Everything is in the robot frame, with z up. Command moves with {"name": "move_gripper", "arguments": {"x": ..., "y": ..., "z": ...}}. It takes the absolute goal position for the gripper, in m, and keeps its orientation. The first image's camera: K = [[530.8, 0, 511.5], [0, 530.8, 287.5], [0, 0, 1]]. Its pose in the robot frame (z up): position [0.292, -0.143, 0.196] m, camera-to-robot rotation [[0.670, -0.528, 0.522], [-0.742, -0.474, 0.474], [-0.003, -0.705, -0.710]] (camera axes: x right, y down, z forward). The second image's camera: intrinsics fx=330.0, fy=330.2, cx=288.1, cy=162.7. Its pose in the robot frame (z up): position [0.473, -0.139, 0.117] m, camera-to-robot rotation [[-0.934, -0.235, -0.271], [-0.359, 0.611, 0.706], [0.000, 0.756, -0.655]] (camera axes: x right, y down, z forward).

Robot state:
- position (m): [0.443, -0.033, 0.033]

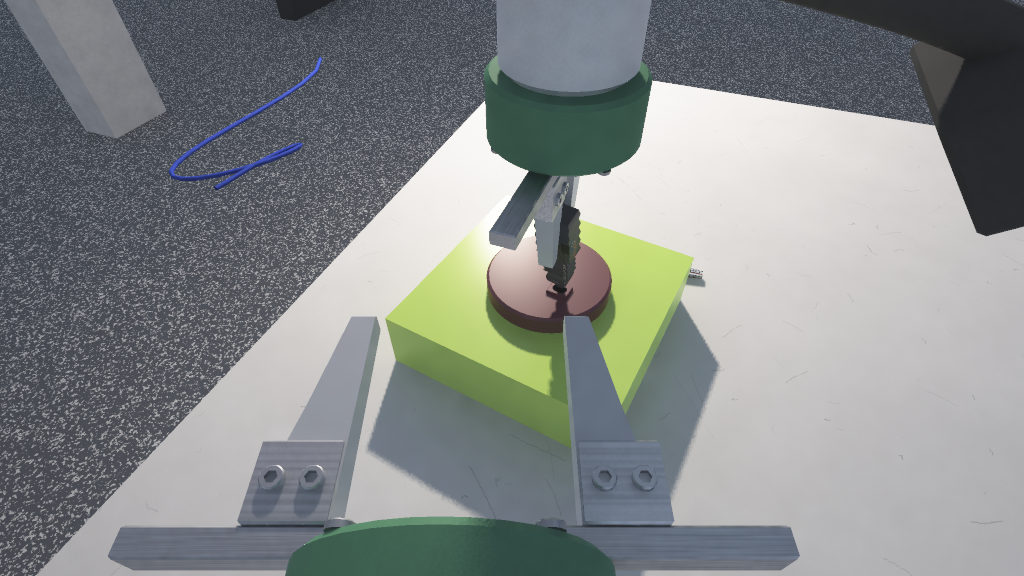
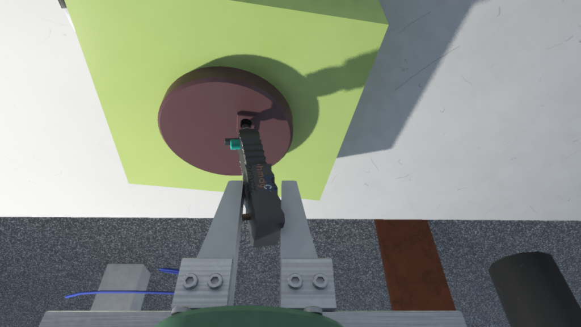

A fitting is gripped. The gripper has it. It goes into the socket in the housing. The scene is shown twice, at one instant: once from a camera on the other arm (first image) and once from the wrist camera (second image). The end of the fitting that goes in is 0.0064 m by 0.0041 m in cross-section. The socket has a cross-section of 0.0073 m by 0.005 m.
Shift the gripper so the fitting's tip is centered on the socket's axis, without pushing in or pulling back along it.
{"name": "move_gripper", "arguments": {"x": 0.443, "y": -0.033, "z": 0.033}}
